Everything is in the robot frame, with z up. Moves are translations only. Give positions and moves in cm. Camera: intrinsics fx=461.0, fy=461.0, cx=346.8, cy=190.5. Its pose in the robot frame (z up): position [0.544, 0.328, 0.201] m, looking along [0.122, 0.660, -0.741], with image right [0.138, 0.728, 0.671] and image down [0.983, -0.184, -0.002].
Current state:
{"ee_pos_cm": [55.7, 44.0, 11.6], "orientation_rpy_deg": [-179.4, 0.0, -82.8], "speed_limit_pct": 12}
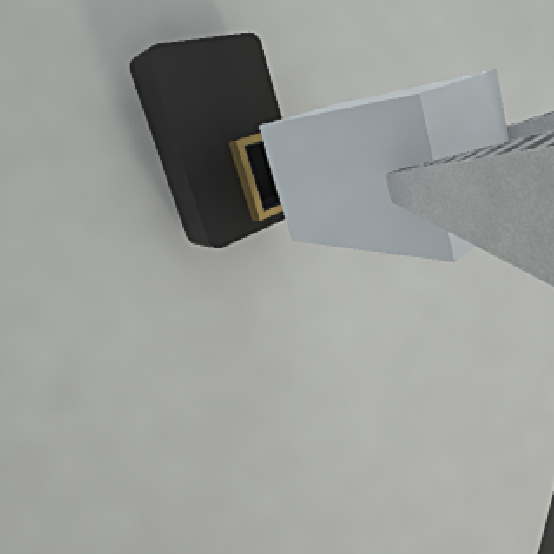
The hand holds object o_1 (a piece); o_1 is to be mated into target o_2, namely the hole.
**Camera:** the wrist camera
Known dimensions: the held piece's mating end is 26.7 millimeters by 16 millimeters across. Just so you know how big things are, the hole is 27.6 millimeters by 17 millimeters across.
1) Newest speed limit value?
12%
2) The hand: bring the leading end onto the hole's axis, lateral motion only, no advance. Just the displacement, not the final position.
[0.0, 0.0, 0.0]
